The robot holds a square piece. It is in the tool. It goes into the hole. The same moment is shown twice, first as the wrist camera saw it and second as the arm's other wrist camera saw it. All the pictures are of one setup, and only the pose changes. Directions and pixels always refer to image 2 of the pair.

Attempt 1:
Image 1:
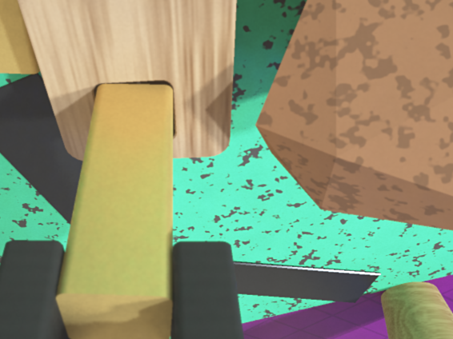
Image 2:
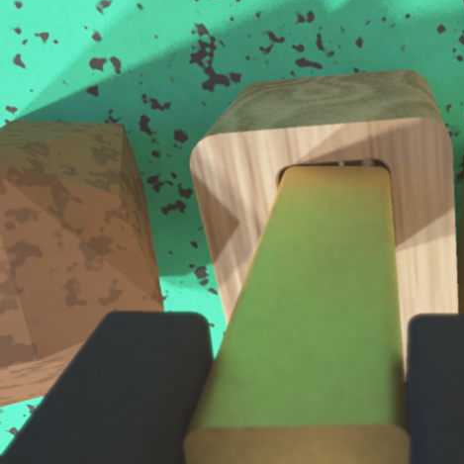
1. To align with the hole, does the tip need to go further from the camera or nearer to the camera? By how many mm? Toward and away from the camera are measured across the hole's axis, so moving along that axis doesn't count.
0 mm
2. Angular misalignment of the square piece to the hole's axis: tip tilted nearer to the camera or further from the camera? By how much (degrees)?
0 degrees
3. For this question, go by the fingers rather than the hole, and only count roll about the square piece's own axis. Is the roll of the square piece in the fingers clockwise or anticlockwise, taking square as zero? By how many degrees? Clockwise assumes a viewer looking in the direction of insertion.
0 degrees
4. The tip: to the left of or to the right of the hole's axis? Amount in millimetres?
0 mm

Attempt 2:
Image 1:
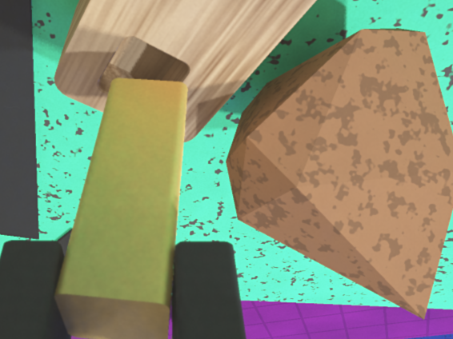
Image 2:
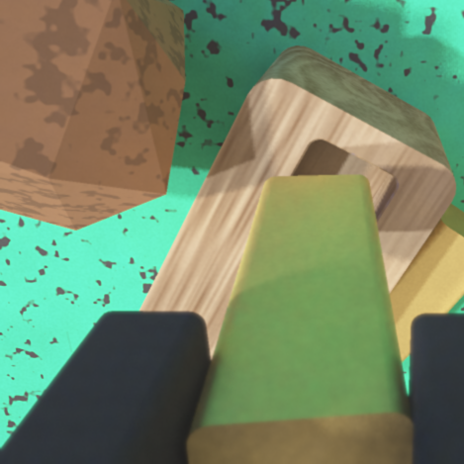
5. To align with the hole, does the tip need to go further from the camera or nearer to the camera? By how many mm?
0 mm
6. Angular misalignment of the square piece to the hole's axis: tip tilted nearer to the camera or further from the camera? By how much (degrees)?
2 degrees further
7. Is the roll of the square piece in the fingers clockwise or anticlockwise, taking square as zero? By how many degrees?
0 degrees
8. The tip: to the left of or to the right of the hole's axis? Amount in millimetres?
2 mm left
